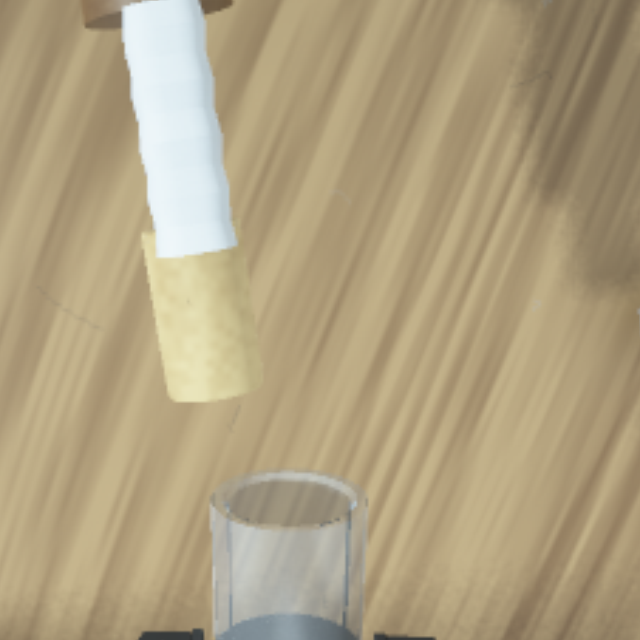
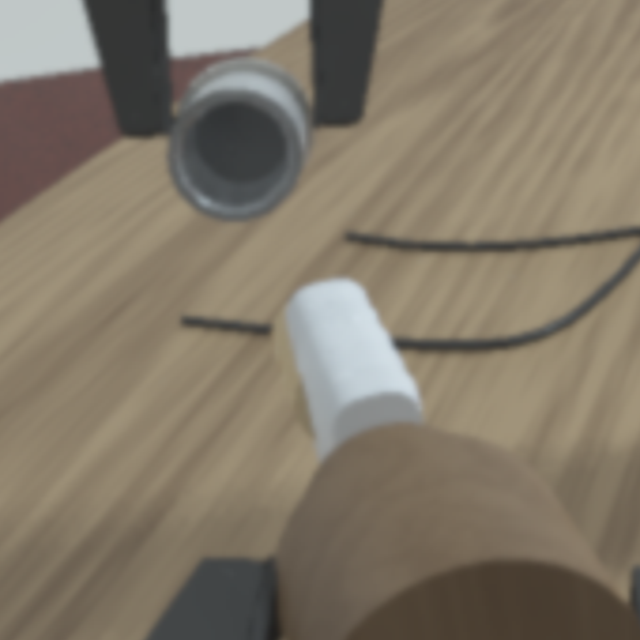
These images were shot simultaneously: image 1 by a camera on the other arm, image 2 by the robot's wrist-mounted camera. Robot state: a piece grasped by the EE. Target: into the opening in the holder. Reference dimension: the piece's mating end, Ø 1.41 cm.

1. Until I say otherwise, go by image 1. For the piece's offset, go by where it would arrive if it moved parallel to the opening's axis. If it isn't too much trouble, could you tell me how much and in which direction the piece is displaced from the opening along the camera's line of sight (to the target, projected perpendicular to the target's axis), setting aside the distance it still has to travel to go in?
26 mm away from the camera

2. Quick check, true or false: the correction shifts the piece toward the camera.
True

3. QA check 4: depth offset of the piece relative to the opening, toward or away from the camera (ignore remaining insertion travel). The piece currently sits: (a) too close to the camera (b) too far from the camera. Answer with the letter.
b

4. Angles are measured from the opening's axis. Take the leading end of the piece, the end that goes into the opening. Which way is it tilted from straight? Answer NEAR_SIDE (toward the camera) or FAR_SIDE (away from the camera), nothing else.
NEAR_SIDE

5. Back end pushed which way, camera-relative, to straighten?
Toward the camera.

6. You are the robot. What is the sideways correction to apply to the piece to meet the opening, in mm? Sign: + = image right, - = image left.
+10 mm

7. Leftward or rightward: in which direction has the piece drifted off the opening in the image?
Leftward

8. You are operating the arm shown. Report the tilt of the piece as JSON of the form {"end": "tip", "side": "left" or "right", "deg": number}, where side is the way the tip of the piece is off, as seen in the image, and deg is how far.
{"end": "tip", "side": "right", "deg": 8.4}

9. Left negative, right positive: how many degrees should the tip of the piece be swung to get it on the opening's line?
-8.4°
